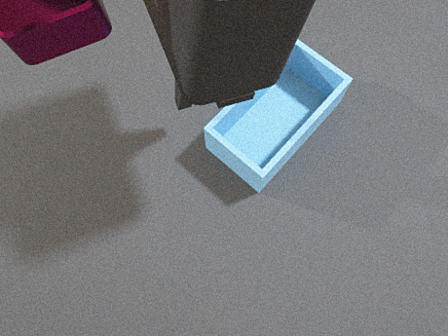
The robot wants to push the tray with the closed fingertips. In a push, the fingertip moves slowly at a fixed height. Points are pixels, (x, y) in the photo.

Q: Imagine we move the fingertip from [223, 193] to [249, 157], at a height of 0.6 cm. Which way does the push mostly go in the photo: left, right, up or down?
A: up

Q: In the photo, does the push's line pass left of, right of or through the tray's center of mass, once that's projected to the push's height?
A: Through it

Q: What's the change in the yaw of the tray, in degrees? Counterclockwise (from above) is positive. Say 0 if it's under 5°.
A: 0
